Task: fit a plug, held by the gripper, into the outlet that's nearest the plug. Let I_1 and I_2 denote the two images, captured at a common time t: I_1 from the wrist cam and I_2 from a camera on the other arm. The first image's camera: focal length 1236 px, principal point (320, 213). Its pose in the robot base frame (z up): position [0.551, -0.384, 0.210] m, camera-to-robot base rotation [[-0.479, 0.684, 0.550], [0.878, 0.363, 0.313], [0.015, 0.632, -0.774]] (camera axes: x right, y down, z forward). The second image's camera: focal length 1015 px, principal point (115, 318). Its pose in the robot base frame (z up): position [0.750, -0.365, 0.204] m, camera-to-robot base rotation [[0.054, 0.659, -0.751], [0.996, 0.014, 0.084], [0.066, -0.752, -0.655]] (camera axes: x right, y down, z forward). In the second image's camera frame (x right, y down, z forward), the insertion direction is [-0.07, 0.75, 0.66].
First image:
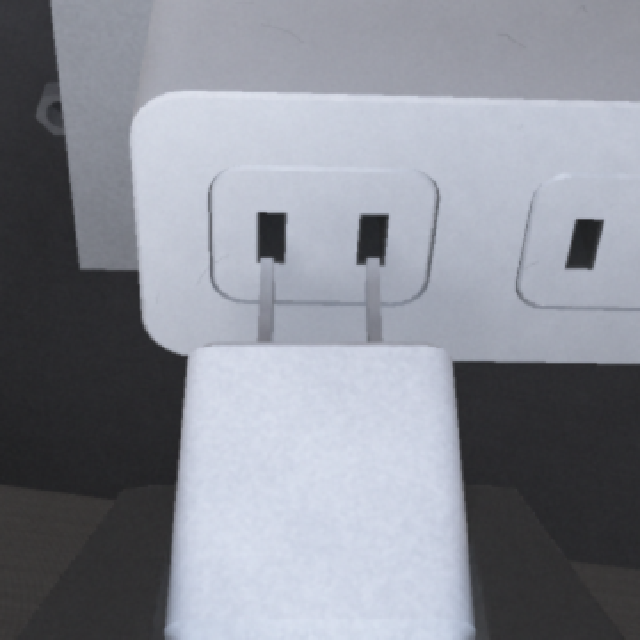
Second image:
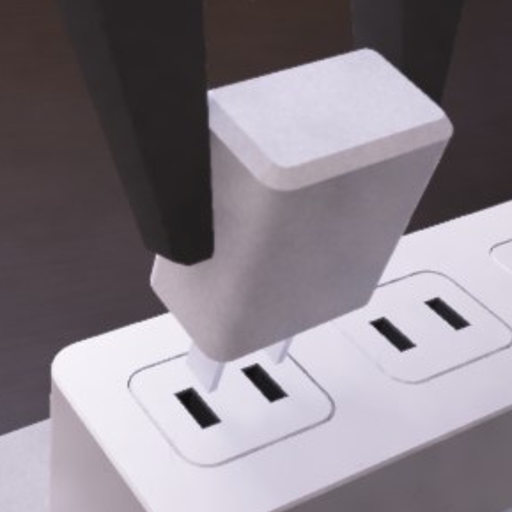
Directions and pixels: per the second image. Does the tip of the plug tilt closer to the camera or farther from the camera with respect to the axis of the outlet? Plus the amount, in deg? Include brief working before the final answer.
If it were straight, the plug would be seen about 47° from end-on
It's seen about 41° from end-on
Its back end leans 47 - 41 = 6° closer to the camera, so its tip points farther from the camera
Answer: 6 degrees farther

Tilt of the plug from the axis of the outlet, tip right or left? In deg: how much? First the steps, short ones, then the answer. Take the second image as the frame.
Tip at (234, 364)
30 mm back along its center line: (285, 223)
If it were straight, that would be at (266, 201)
The difference has a component of 23.3 px right
At about 7.66 px/mm, that's 23.3 / 7.66 = 3.0 mm
Its back end leans asin(3.0 / 30) = 6° that way, so its tip points left
Answer: 6 degrees left

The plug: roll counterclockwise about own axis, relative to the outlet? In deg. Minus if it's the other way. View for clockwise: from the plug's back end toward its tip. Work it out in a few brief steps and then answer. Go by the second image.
Across its tip, its midline runs from (222, 349) to (245, 379)
Matched to the outlet, that would run from (223, 349) to (245, 379)
So it's rolled about 2° counterclockwise
Answer: 2
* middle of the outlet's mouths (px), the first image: (322, 239)
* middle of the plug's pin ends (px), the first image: (319, 272)
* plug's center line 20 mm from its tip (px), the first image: (319, 412)
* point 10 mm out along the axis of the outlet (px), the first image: (323, 293)
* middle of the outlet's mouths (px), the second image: (231, 394)
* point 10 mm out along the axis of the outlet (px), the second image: (240, 348)
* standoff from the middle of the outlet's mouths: 6.6 mm
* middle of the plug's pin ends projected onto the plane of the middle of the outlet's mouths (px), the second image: (228, 394)
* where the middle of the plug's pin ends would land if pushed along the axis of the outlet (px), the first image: (319, 237)
